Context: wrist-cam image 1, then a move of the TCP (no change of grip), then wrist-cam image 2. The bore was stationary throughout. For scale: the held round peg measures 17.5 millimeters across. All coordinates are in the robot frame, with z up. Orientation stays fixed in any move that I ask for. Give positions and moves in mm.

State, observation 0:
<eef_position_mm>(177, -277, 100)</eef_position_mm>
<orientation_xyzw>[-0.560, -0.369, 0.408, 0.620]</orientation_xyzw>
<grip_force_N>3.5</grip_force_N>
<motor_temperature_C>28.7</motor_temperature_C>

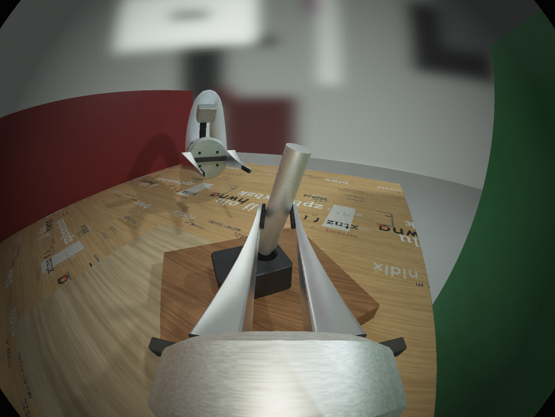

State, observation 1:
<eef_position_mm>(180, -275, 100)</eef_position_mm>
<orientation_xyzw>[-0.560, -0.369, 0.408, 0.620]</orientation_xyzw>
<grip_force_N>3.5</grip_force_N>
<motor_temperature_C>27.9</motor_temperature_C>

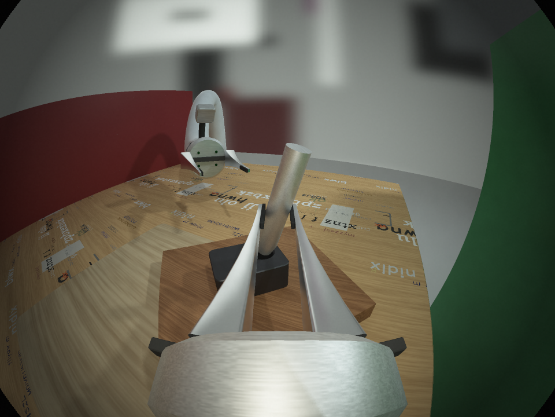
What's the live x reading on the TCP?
180
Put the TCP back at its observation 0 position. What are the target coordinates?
(177, -277, 100)
